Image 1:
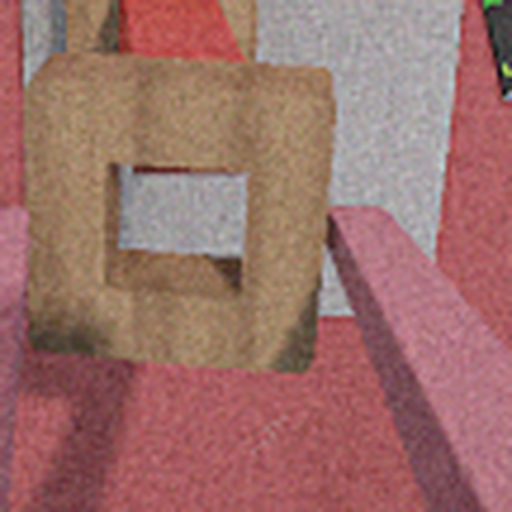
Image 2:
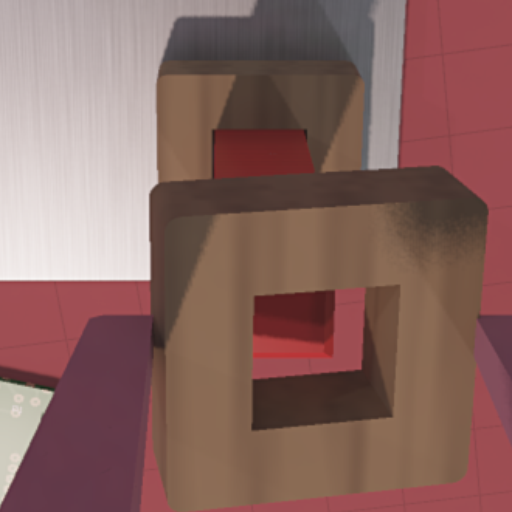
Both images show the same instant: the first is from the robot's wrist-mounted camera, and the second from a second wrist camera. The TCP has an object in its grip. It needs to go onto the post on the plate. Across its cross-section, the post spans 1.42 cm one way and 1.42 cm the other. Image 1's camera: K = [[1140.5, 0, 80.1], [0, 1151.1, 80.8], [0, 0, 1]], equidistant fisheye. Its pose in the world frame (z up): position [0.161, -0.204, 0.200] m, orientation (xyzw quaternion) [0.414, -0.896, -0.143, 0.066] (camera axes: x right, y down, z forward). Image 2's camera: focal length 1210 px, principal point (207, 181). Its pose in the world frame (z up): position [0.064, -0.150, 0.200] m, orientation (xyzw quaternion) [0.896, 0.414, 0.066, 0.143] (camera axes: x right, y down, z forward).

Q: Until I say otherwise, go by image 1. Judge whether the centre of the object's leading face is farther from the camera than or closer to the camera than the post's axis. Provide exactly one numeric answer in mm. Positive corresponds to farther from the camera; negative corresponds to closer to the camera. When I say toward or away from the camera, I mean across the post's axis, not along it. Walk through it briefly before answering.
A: Image 1: leading end at (184, 193), post at (191, 125)
Image 2: leading end at (298, 313), post at (276, 309)
Let g be the gap along the axis, d the offset away from image 1's camera, and s the offset to the right in image 1
s ≈ -2.7 mm
In image 1 it looks 7.4 mm out along the axis: 0.36 g + 0.93 d + 0.02 s = 7.4
In image 2 it looks 0.8 mm out along the axis: 0.41 g - 0.91 d + 0.1 s = 0.8
Solving: g = 11.0 mm, d = 3.8 mm
So: 3.8

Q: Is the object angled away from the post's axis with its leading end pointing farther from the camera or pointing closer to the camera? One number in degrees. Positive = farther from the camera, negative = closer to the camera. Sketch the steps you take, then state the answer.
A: Leading end at (184, 193)
10 mm back along its center line: (175, 229)
If it were straight, that would be at (192, 231)
The difference has a component of 4.6 px closer to the camera
At about 8.28 px/mm, that's 4.6 / 8.28 = 0.6 mm
Its back end leans asin(0.6 / 10) = 3° that way, so its leading end points farther from the camera
So: 3

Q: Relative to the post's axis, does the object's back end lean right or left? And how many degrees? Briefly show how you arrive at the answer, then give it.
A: Leading end at (184, 193)
10 mm back along its center line: (175, 229)
If it were straight, that would be at (192, 231)
The difference has a component of 16.3 px left
At about 9.17 px/mm, that's 16.3 / 9.17 = 1.8 mm
Its back end leans asin(1.8 / 10) = 10° that way, so its leading end points right
So: left, 10°

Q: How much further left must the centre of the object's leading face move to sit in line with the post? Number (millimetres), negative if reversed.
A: -2.7
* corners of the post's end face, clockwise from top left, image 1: (145, 81), (239, 81), (235, 169), (144, 169)
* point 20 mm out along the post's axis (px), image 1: (208, 190)
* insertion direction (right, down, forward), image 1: [0.00, -0.31, 0.95]
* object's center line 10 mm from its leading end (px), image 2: (322, 354)
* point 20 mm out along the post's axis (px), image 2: (287, 388)
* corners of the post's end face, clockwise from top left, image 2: (228, 264), (326, 264), (323, 352), (228, 352)
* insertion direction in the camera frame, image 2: [0.00, -0.31, 0.95]
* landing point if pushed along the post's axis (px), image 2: (291, 275)
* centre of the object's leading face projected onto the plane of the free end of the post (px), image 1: (177, 158)

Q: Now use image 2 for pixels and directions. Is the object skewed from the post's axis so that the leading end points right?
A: no

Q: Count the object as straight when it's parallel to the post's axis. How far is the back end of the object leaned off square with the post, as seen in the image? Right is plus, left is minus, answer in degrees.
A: 10°
